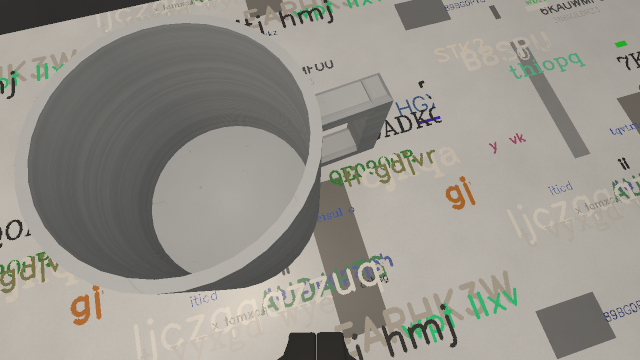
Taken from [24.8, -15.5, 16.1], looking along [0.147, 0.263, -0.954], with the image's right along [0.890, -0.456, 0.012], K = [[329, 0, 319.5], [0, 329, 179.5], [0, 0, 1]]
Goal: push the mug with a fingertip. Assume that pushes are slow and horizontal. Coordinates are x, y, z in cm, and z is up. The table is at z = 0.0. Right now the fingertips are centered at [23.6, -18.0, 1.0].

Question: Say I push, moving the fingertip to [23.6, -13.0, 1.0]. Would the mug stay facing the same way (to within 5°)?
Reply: Yes
